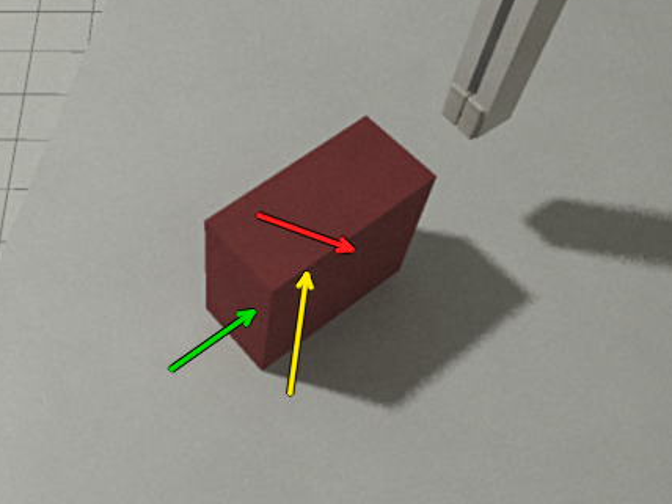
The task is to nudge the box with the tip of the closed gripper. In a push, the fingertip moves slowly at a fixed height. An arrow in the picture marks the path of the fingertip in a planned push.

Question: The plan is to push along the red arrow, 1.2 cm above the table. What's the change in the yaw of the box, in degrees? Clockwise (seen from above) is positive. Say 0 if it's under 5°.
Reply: 35
